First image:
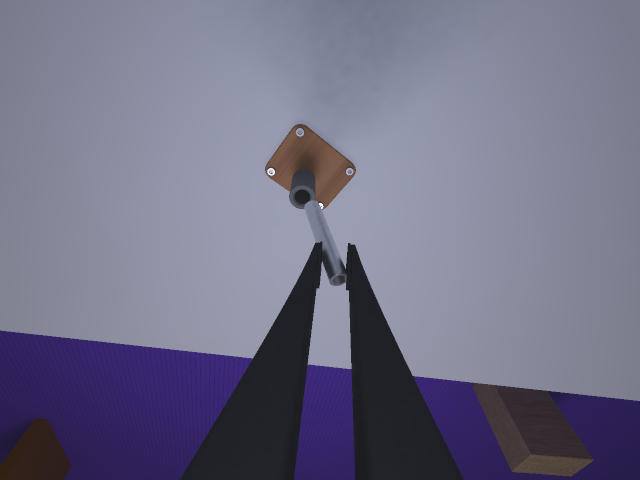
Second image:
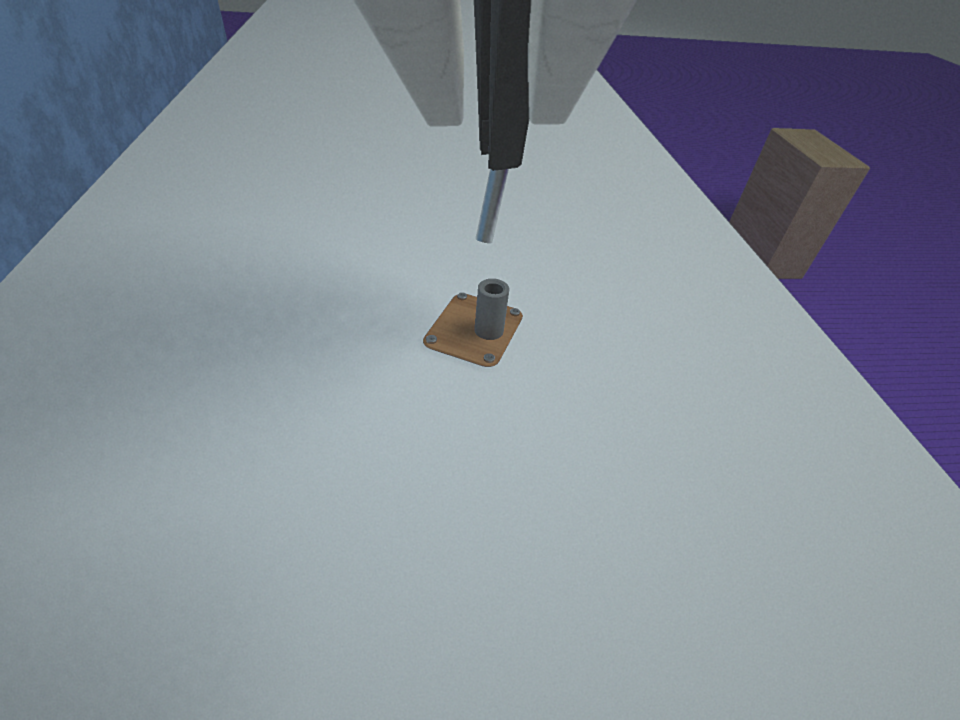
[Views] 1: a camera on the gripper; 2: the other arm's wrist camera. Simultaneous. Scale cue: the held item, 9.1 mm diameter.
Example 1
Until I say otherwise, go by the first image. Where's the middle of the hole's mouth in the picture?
(302, 197)

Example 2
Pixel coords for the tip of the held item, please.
(312, 206)

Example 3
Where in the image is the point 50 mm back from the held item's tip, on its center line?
(336, 273)

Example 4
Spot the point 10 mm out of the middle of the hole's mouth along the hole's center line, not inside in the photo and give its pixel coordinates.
(301, 204)

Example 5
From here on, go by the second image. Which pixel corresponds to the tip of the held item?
(483, 240)

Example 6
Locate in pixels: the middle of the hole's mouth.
(493, 287)

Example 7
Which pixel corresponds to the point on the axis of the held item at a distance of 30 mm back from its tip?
(496, 180)

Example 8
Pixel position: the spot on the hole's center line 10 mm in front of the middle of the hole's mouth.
(495, 271)

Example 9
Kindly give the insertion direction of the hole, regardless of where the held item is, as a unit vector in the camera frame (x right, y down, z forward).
[-0.07, 0.71, 0.70]

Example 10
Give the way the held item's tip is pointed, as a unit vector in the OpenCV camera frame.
[-0.21, 0.87, 0.45]

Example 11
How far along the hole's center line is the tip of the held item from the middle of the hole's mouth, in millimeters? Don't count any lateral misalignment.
26 mm

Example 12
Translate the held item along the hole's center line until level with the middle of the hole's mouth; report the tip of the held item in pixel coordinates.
(480, 281)

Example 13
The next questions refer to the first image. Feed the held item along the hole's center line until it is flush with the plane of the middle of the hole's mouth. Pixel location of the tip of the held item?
(312, 189)

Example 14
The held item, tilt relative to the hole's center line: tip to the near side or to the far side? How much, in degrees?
Near side, 12°

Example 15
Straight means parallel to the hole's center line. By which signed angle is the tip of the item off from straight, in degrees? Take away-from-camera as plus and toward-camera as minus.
-12°

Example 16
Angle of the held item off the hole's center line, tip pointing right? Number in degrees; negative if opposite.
-14

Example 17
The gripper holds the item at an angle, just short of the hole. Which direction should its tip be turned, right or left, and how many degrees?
Right, 14 degrees

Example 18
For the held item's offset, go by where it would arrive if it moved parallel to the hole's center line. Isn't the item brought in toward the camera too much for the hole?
Yes

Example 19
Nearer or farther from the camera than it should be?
nearer
